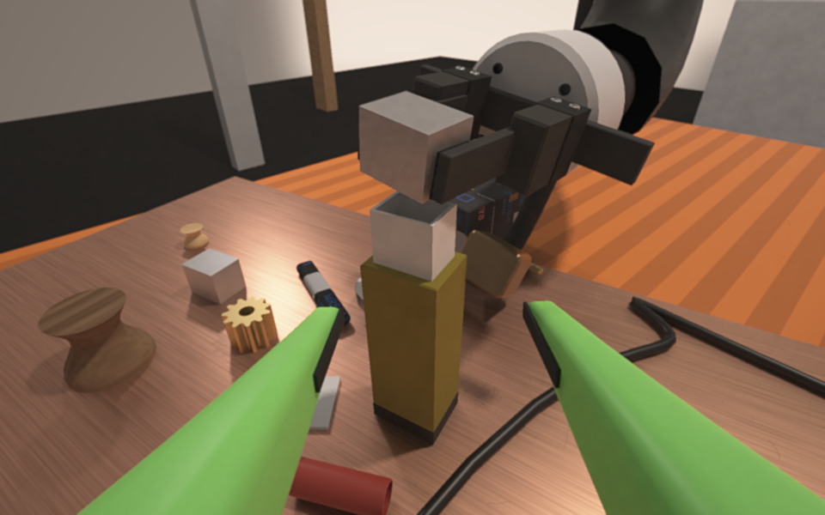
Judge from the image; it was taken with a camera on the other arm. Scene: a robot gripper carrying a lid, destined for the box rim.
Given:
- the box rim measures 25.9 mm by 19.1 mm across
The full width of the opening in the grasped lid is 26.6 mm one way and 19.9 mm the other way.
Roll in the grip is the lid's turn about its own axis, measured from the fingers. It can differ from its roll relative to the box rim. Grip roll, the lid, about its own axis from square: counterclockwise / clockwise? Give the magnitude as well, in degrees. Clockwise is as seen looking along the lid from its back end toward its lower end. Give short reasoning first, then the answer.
Across its lower end, its midline runs from (382, 162) to (443, 192)
Square in the fingers, that would run from (382, 161) to (443, 192)
So it's rolled about 0°
Final answer: 0 degrees
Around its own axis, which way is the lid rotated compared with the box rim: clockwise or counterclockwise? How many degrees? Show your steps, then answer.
Across its lower end, its midline runs from (382, 162) to (443, 192)
Matched to the box rim, that would run from (377, 164) to (447, 189)
So it's rolled about 11° clockwise
Final answer: clockwise, 11 degrees
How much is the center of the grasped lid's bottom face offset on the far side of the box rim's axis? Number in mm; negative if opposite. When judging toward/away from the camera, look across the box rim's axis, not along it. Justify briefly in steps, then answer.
Lower end at (411, 176), box rim at (413, 206)
Gap along the axis ≈ 9.1 mm
Pushed straight on, it lands at (411, 199)
Its miss has a component of 7.8 px farther from the camera
Scale that way ≈ 1.18 px/mm
Offset = 7.8 / 1.18 = 6.6 mm
Final answer: 6.6
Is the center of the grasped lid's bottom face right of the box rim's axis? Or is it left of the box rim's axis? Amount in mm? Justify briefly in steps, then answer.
Lower end at (411, 176), box rim at (413, 206)
Gap along the axis ≈ 9.1 mm
Pushed straight on, it lands at (411, 199)
Its miss has a component of 1.6 px left
Scale that way ≈ 2.69 px/mm
Offset = 1.6 / 2.69 = 0.6 mm
Final answer: left, 0.6 mm
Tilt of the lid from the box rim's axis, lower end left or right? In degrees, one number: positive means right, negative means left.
-5
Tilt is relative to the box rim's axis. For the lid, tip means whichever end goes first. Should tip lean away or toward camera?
toward
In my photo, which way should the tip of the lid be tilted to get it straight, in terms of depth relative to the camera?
Toward the camera
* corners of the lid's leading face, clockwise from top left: (359, 171), (402, 152), (463, 181), (422, 204)
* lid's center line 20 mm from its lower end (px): (415, 123)
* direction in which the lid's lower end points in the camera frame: [-0.06, 0.77, 0.63]
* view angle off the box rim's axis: 64 degrees
